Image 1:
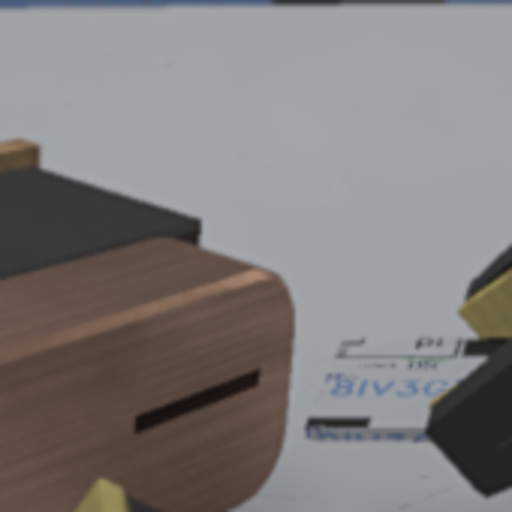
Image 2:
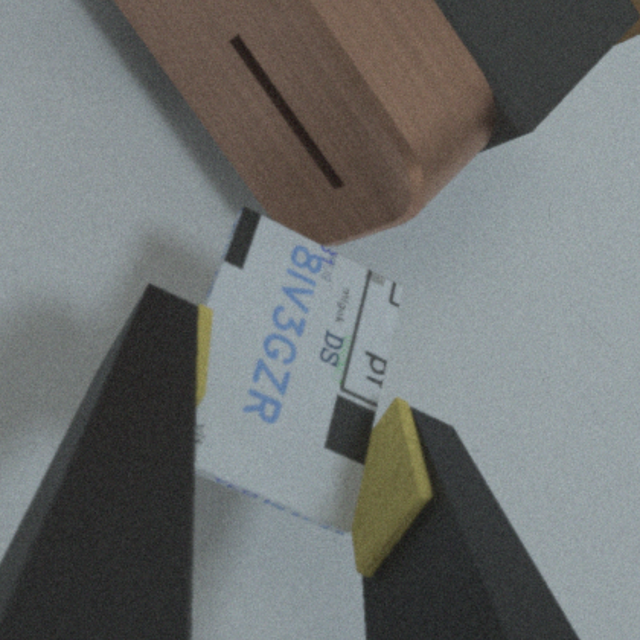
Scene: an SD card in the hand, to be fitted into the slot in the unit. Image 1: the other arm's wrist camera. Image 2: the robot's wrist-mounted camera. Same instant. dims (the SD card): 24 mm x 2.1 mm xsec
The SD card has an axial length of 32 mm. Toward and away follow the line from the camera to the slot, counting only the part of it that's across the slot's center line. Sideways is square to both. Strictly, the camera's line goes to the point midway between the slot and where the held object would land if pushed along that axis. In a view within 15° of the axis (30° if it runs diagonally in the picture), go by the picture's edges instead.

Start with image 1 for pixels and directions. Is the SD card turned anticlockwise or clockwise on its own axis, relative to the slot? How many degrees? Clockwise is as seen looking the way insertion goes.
Anticlockwise, 11°
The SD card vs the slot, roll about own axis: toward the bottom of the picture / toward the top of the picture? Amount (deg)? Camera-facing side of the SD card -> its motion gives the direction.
Down, 11°
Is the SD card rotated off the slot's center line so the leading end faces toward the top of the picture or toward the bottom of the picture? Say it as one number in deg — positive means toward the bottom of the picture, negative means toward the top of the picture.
19
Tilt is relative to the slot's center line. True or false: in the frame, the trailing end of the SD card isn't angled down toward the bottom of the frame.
True
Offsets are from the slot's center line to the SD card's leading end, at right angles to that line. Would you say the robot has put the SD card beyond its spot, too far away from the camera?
Yes
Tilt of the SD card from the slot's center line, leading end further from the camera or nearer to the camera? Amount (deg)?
Nearer, 17°
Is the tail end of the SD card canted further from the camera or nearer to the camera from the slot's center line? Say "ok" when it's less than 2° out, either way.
Further
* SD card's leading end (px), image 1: (324,387)
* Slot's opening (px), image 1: (199,400)
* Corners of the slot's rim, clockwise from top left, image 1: (134,416), (260,367), (258,385), (133,435)
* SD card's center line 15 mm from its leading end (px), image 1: (433,387)
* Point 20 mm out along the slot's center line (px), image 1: (320,448)
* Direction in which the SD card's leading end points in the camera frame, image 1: [-0.92, 0.05, 0.39]
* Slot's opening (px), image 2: (287,113)
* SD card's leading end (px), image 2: (321,249)
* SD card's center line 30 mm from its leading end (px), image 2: (256,476)
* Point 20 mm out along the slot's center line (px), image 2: (179,196)
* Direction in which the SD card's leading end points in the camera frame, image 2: [0.24, -0.75, 0.62]
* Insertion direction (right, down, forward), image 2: [0.62, -0.51, 0.59]
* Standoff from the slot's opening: 8 mm
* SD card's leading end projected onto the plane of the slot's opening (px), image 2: (357,215)
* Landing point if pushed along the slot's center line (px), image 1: (280,371)
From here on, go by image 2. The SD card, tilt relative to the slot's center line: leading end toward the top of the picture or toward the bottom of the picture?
Up
